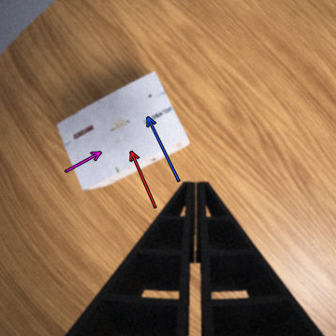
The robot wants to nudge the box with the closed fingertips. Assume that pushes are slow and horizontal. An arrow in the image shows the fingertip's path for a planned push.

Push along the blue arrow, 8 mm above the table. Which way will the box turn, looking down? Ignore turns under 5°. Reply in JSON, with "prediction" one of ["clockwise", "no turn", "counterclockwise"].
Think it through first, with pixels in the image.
The push goes from (178, 180) to (148, 117).
In the image, it goes mostly up.
The center of mass is at (126, 135). Projected to the push's height, it's at (132, 137).
The push's line passes right of the center of mass.
Pushing up, right of the center of mass, turns it counterclockwise.
Answer: {"prediction": "counterclockwise"}
